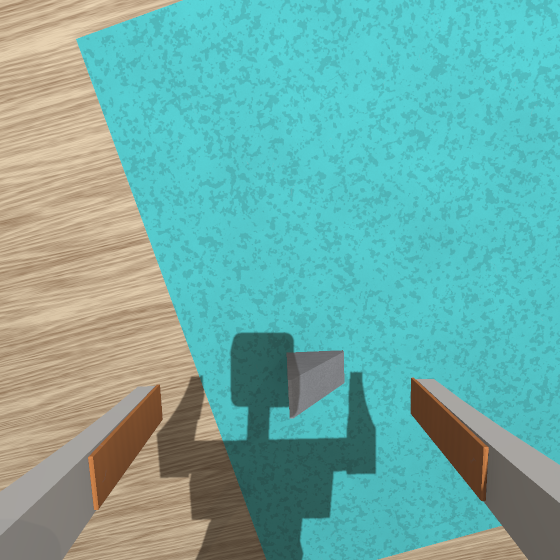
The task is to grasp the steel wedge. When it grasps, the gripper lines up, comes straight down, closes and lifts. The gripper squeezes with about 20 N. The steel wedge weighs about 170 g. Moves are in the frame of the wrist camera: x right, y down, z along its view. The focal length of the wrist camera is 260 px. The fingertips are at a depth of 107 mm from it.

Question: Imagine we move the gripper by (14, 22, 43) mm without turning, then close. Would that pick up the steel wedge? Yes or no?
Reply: No
